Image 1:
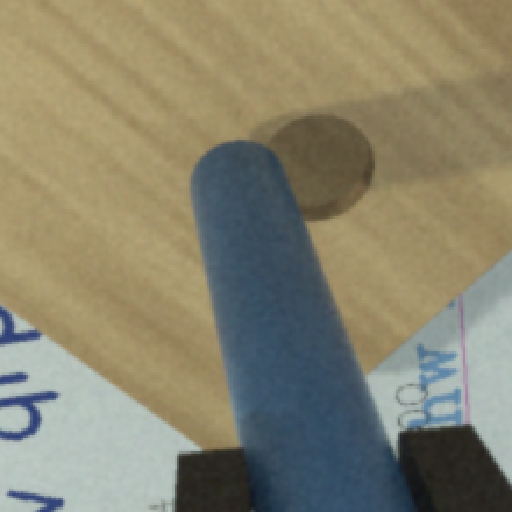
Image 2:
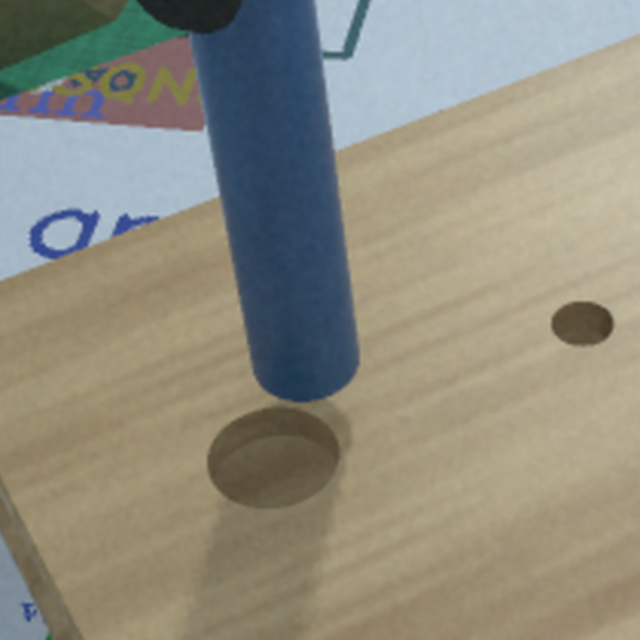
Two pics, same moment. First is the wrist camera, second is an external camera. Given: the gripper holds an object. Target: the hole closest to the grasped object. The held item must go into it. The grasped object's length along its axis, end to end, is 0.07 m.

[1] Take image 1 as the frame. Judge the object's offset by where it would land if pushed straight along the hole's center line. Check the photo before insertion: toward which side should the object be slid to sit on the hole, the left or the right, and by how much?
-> The right, 9 mm

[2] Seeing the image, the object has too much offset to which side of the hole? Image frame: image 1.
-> The left

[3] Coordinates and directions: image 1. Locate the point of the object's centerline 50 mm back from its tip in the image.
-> (307, 427)

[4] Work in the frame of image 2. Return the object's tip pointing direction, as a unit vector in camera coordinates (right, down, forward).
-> [0.05, 0.65, 0.76]

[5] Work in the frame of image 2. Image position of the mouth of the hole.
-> (273, 457)

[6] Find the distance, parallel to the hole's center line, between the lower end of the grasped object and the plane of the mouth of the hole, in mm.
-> 4 mm

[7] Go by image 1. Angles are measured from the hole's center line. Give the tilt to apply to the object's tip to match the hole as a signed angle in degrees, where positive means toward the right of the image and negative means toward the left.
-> +3°

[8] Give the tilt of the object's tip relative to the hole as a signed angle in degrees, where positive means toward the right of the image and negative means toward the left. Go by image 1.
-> -3°

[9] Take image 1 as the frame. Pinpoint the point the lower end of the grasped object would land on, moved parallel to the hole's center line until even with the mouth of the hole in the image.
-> (234, 169)

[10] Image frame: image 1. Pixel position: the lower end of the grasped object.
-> (236, 182)

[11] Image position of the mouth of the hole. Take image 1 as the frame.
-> (316, 169)

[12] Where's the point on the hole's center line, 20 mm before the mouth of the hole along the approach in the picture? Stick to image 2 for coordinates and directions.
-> (251, 318)

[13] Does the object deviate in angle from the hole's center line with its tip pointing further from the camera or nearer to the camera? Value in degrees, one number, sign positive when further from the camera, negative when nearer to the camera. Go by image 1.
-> 0

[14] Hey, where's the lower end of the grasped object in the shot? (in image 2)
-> (307, 367)

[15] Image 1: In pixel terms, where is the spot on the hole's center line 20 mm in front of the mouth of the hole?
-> (337, 245)

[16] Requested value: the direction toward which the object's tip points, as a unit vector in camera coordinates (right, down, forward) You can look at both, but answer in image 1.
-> [-0.01, -0.52, 0.85]

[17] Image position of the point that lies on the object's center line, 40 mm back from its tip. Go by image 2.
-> (261, 77)

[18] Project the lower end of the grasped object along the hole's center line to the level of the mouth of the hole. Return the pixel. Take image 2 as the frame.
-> (310, 390)

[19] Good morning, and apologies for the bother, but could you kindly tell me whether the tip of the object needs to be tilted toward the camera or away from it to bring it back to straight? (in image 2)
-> Toward

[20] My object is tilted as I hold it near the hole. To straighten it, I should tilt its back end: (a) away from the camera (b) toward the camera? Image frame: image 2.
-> a
